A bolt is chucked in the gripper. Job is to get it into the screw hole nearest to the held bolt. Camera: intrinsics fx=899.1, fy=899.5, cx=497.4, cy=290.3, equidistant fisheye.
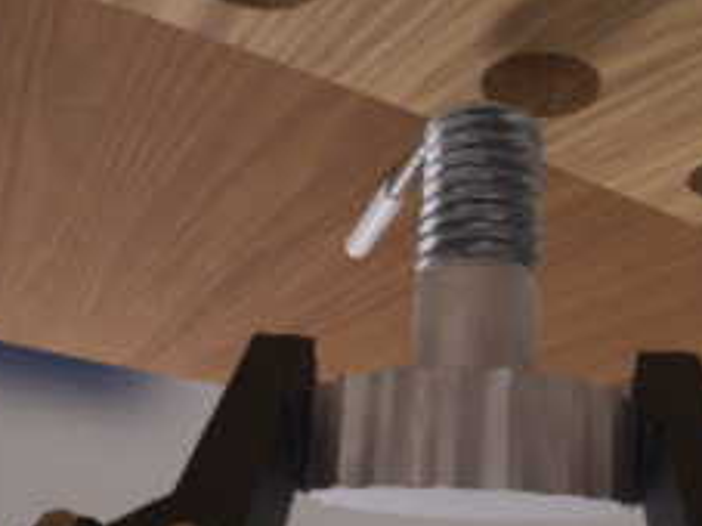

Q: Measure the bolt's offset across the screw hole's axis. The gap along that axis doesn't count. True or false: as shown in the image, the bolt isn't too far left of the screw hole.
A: False
